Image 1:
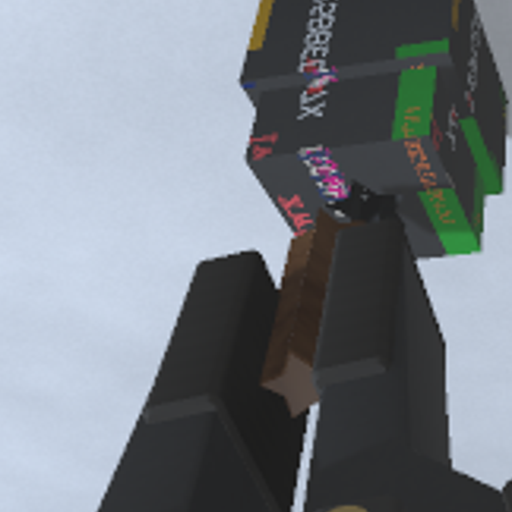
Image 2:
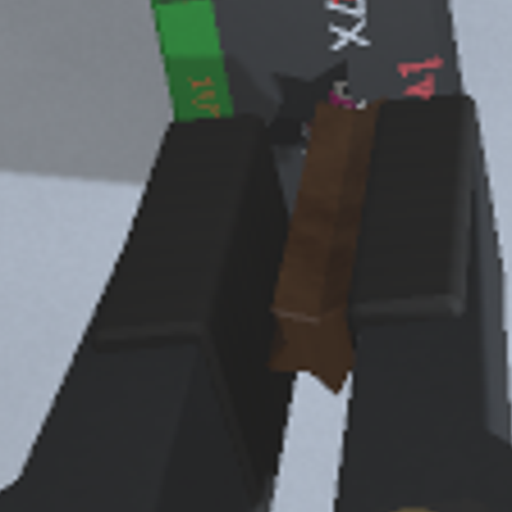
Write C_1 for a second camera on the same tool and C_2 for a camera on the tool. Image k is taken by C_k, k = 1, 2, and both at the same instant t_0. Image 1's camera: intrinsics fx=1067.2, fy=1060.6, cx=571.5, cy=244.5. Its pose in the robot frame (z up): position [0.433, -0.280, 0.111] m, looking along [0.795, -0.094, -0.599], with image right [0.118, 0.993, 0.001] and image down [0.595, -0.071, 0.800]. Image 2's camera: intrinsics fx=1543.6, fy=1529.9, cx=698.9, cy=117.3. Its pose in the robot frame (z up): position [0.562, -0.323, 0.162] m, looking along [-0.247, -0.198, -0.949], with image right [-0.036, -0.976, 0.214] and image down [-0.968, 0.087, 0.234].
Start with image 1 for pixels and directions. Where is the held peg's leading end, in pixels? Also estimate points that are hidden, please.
(332, 239)
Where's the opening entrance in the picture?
(369, 208)
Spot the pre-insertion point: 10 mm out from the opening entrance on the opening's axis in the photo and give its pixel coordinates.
(359, 275)
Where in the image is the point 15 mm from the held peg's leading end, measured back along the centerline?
(318, 314)
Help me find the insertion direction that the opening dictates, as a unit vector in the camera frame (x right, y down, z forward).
[0.00, -0.80, 0.60]
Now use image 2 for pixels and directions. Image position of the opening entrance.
(316, 115)
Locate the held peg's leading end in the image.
(361, 134)
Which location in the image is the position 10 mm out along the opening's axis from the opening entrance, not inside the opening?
(313, 144)
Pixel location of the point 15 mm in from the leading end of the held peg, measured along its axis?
(342, 244)
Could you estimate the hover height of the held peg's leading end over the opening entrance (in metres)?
0.0050
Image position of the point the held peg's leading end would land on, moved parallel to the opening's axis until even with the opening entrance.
(361, 120)
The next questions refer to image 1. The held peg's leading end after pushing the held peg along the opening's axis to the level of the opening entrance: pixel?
(338, 206)
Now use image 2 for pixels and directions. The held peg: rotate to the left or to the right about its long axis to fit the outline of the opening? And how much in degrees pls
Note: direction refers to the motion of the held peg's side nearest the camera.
0 deg
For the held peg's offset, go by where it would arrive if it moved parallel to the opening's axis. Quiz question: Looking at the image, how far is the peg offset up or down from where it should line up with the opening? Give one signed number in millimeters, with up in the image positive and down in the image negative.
-0.7 mm
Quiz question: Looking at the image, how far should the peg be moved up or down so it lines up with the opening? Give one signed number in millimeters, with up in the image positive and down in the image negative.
+0.7 mm
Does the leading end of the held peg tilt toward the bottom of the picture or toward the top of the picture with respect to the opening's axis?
up
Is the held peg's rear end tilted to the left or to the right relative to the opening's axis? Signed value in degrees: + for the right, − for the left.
-7
